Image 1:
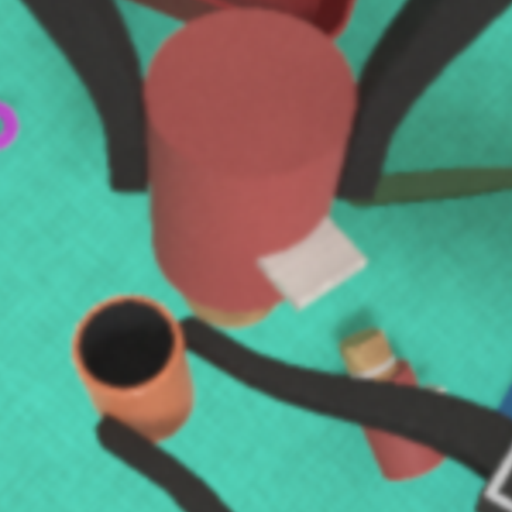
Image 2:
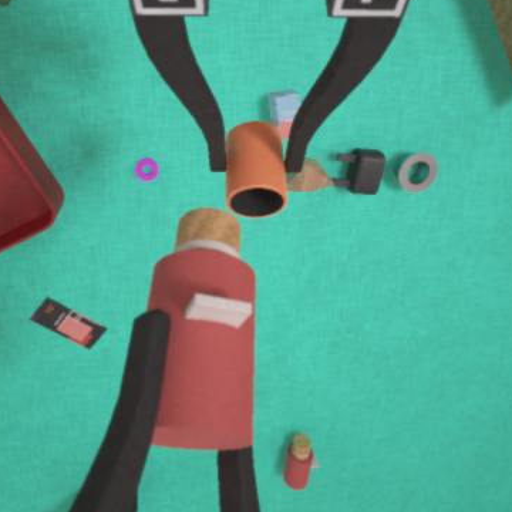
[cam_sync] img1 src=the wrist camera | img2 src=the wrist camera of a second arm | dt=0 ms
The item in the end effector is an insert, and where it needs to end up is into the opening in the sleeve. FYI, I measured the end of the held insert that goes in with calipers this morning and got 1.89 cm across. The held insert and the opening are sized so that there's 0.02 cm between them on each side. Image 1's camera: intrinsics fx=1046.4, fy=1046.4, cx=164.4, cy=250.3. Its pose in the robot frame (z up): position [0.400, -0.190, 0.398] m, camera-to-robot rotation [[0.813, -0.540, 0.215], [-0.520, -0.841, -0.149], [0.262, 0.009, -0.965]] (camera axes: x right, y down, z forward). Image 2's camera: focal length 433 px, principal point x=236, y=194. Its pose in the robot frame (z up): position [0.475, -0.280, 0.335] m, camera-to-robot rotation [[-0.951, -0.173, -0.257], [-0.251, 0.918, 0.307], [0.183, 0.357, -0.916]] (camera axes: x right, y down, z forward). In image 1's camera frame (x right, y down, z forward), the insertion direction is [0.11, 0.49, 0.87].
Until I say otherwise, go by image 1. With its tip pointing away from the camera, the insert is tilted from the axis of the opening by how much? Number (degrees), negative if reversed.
2
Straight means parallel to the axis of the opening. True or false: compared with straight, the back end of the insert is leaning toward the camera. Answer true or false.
true
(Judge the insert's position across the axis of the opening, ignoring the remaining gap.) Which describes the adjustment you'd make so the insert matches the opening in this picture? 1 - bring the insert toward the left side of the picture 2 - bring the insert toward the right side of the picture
1
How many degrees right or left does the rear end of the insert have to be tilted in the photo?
6° left.
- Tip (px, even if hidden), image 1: x=231, y=283
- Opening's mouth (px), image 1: x=126, y=343
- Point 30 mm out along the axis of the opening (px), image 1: x=100, y=272
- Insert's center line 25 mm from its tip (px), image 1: x=238, y=211
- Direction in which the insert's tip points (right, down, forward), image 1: [0.01, 0.48, 0.87]
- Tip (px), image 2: x=209, y=225
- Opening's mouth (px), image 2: x=256, y=203
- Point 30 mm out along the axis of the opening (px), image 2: x=260, y=283
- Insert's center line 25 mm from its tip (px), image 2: x=202, y=303
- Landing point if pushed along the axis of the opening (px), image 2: x=210, y=177
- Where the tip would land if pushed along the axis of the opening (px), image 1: x=236, y=323
